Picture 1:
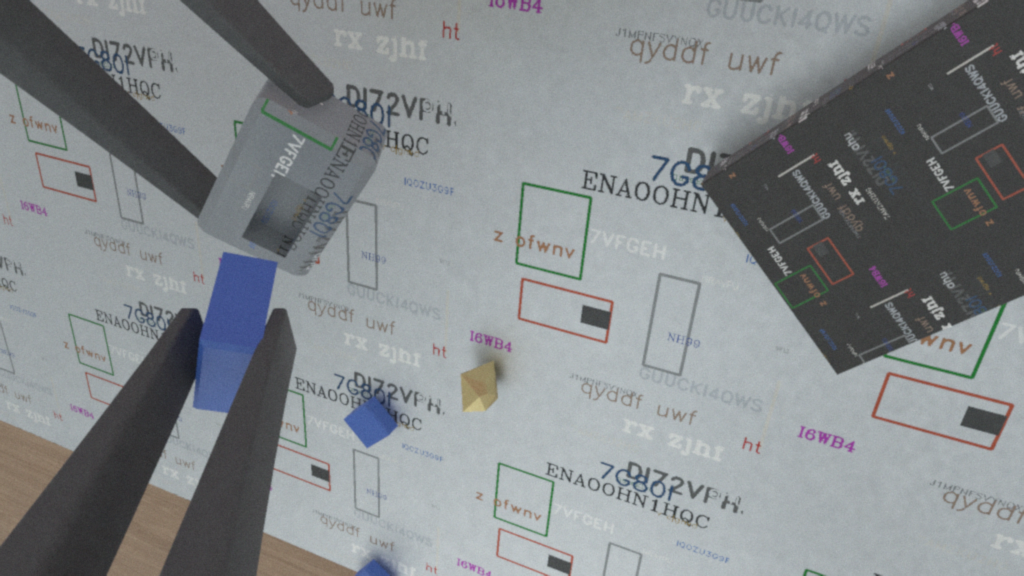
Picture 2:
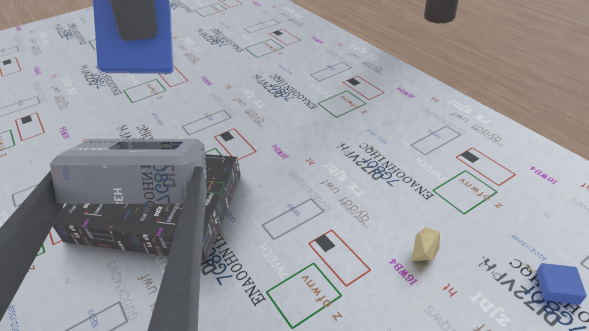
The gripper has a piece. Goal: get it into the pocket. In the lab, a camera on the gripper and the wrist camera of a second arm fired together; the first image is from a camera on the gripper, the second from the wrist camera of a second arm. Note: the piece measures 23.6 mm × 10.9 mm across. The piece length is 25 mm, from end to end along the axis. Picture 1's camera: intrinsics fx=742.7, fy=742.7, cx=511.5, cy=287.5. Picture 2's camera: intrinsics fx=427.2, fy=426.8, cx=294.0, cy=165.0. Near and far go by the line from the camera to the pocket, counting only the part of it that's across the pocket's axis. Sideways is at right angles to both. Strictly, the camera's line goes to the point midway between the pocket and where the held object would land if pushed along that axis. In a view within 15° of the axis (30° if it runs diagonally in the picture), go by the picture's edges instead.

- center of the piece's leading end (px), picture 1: (245, 289)
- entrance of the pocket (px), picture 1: (280, 217)
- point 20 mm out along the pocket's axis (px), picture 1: (255, 272)
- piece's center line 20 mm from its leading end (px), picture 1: (228, 363)
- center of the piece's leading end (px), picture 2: (137, 72)
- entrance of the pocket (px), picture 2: (146, 145)
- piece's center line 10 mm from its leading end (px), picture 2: (136, 42)
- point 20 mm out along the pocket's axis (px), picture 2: (140, 90)
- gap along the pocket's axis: 26.1 mm
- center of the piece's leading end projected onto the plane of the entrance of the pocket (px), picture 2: (145, 145)
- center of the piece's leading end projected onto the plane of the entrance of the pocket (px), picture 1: (280, 216)

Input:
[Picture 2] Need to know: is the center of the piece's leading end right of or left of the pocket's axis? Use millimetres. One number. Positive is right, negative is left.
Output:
-0.4

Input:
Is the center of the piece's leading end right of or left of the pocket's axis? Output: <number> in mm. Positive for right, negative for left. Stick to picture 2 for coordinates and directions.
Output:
-0.4

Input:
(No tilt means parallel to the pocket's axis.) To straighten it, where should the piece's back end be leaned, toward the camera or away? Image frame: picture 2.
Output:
It should be leaned toward the camera.

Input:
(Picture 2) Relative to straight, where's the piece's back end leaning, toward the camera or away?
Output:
It's leaning away from the camera.

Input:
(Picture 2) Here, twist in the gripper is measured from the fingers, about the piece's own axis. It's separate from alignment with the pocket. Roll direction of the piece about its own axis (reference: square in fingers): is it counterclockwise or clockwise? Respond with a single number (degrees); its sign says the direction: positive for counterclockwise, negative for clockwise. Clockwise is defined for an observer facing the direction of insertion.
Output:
-21

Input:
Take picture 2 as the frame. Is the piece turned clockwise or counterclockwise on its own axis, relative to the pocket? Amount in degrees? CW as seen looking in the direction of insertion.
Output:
counterclockwise, 13°
